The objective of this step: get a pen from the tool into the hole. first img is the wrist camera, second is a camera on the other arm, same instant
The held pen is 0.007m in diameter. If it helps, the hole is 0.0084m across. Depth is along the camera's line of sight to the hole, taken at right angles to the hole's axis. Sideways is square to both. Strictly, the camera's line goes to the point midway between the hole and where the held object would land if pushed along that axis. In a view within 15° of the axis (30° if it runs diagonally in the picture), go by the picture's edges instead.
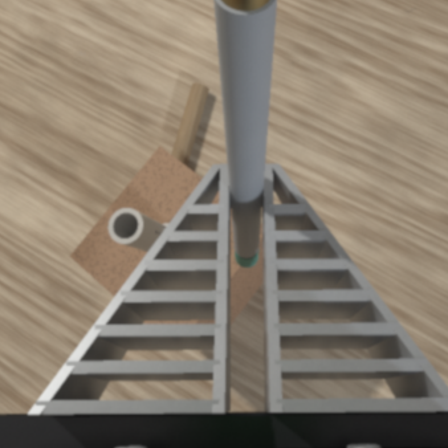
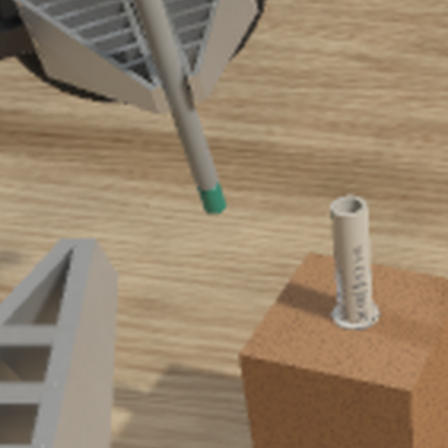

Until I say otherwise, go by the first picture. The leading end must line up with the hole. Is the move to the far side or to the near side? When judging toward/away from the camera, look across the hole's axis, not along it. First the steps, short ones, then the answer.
The first picture: leading end at (246, 257), hole at (125, 225)
The second picture: leading end at (216, 209), hole at (348, 206)
Let g be the gap along the axis, d the offset away from the first picture's camera, and s the offset downward in the first picture
s ≈ -7.5 mm
In the first picture it looks -36.2 mm out along the axis: 0.4 g + 0.91 d + 0.05 s = -36.2
In the second picture it looks 1.5 mm out along the axis: 0.84 g - 0.1 d + 0.54 s = 1.5
Solving: g = 1.8 mm, d = -40.2 mm
Final answer: far side

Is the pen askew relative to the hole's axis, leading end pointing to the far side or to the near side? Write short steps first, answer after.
Leading end at (246, 257)
50 mm back along its center line: (246, 192)
If it were straight, that would be at (210, 233)
The difference has a component of 12.9 px to the near side
At about 4.7 px/mm, that's 12.9 / 4.7 = 2.7 mm
Its back end leans asin(2.7 / 50) = 3° that way, so its leading end points to the far side
Final answer: far side

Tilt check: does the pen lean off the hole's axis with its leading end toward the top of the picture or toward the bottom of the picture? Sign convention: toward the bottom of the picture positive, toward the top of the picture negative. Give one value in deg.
13
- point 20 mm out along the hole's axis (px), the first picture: (98, 214)
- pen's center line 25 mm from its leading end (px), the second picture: (196, 149)
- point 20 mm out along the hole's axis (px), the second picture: (345, 150)
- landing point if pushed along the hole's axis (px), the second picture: (216, 214)
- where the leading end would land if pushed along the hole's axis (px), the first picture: (247, 257)

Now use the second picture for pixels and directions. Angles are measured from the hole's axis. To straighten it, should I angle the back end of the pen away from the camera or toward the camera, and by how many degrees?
Away from the camera, 11 degrees
